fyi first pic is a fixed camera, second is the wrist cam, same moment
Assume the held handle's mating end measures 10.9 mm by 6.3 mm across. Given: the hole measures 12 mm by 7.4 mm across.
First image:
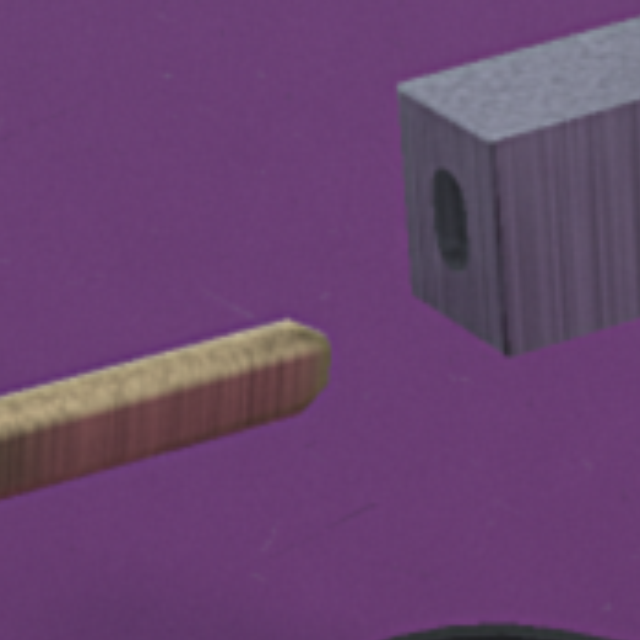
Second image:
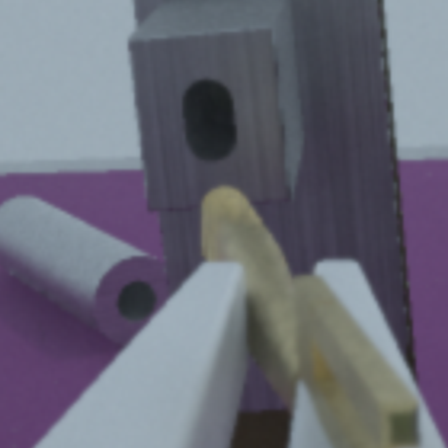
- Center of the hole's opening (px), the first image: [450, 220]
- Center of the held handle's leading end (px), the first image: [319, 360]
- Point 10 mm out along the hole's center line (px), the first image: [371, 243]
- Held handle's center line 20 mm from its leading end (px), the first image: [173, 401]
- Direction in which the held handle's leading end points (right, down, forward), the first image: [0.76, -0.14, 0.63]
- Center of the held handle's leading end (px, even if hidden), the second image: [223, 224]
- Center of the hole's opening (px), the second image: [209, 120]
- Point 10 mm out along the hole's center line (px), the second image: [201, 135]
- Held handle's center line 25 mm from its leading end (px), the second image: [238, 254]
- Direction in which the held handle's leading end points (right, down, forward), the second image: [-0.19, -0.06, 0.98]
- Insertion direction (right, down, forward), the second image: [-0.03, -0.19, 0.98]
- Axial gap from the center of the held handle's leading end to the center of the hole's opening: 18.9 mm
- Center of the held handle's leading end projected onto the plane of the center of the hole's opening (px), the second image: [235, 189]
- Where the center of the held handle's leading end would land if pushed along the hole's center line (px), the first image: [468, 315]
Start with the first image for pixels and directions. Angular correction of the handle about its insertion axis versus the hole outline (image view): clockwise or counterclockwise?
counterclockwise
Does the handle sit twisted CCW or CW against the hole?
It sits twisted 4° CW.
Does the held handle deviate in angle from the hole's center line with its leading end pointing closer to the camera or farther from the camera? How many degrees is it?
12° farther
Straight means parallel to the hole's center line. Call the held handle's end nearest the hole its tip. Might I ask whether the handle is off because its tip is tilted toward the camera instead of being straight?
No
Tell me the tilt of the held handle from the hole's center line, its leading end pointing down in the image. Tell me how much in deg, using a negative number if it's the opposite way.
1
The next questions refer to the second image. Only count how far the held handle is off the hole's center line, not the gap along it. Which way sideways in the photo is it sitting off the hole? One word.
right
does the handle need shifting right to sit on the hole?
no
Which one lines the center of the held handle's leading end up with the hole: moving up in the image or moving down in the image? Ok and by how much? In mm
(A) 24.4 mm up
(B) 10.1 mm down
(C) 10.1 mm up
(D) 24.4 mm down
C
